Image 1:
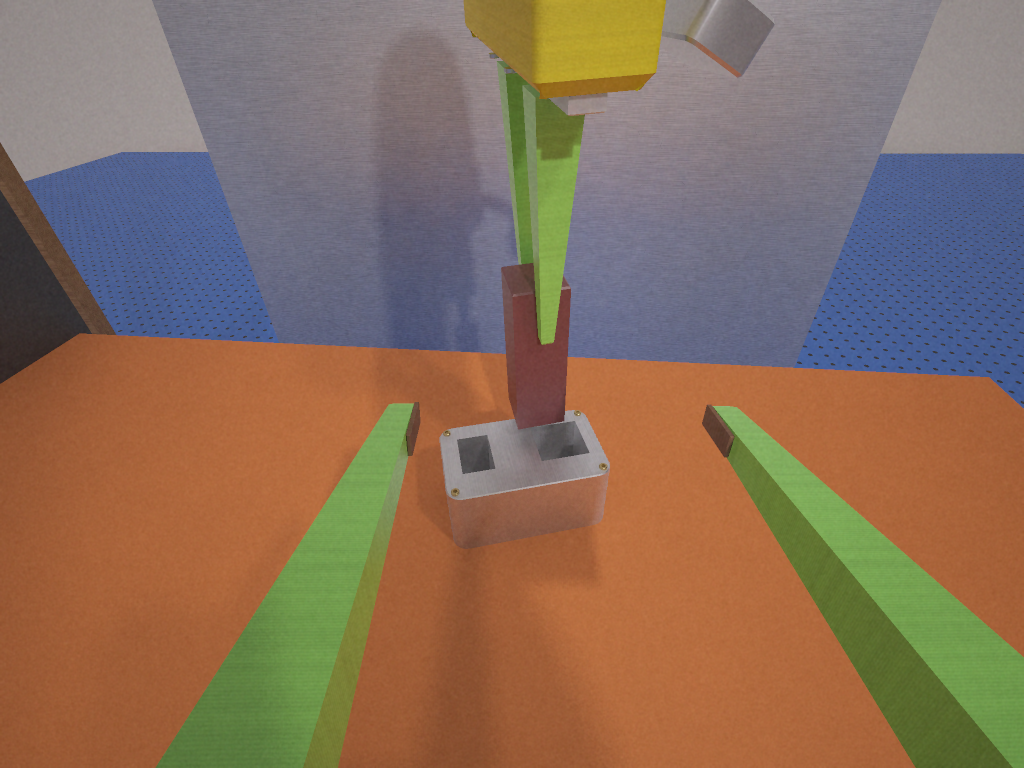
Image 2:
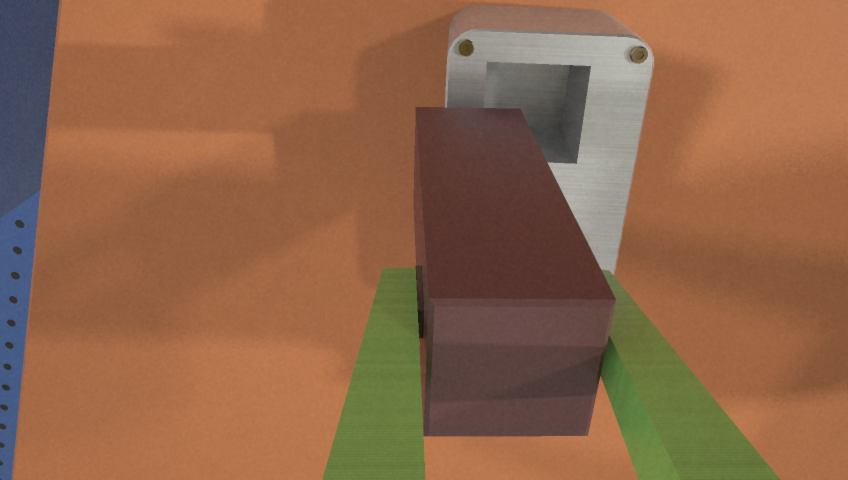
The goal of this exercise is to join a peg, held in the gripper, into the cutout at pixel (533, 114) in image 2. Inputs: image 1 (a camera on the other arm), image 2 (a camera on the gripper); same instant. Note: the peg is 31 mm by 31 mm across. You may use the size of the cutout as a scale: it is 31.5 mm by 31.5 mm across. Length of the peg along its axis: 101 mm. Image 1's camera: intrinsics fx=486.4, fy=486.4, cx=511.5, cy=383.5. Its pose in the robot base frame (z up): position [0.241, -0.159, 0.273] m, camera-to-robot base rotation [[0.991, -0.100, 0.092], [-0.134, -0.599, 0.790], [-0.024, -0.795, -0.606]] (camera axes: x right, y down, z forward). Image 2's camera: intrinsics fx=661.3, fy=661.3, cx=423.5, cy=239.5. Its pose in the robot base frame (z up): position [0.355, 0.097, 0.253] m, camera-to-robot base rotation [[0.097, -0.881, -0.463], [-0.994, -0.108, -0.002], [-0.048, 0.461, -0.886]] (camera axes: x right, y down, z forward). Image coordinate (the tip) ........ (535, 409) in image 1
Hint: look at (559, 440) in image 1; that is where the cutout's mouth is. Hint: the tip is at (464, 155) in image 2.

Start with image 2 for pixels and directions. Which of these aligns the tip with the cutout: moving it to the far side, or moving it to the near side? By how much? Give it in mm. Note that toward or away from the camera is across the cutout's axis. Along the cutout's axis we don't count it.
near side, 5 mm
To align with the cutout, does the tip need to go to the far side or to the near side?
near side
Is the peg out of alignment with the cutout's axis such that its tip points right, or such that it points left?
left
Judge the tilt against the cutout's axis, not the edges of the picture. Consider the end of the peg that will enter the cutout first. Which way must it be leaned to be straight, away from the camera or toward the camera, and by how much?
Away from the camera, 3°
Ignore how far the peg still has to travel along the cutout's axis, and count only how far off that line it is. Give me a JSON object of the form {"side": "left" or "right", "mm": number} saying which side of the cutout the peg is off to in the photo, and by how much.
{"side": "left", "mm": 23}
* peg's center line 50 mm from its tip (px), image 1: (535, 351)
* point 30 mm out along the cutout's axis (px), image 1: (560, 404)
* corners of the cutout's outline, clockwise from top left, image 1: (530, 427), (574, 420), (589, 453), (541, 461)
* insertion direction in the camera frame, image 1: [0.02, 0.79, 0.61]
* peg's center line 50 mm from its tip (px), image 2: (482, 233)
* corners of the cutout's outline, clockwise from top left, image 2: (486, 61), (591, 65), (576, 163), (479, 159)
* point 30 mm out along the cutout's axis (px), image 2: (544, 146)
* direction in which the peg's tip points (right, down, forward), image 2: [-0.03, -0.49, 0.87]
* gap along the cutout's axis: 11 mm
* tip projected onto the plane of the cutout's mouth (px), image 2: (464, 144)
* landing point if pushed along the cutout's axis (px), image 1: (535, 421)
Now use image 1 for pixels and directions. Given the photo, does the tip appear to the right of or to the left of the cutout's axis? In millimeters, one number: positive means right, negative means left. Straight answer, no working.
-16
